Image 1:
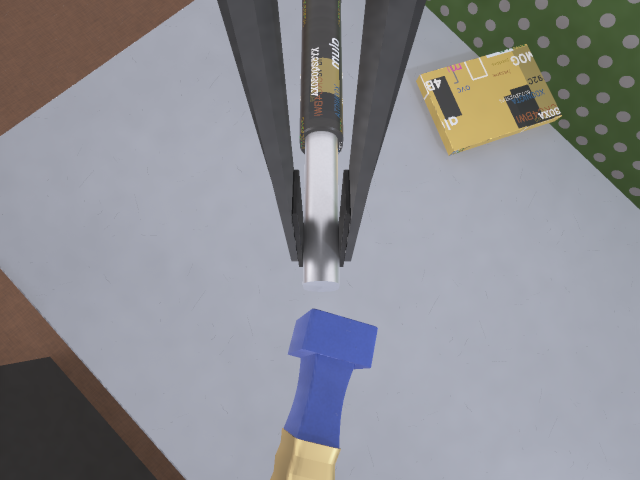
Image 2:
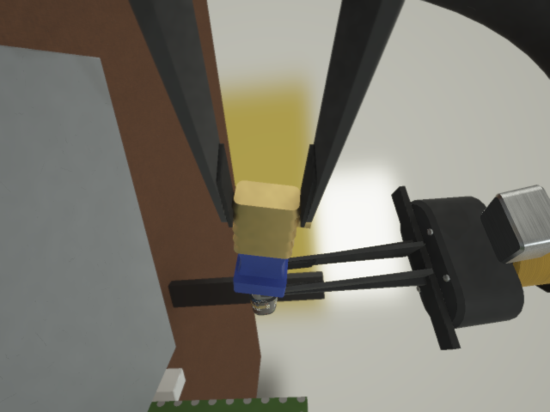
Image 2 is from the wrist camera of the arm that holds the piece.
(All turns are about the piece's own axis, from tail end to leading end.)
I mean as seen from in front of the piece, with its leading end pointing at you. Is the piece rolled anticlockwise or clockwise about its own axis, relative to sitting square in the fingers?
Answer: Anticlockwise

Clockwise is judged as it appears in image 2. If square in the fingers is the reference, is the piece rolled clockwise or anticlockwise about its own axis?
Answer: Clockwise

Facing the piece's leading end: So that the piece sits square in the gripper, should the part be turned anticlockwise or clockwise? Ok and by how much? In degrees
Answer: Clockwise, 6 degrees

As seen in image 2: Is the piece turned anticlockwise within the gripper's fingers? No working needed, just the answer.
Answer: No

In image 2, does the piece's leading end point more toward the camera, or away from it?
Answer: Away
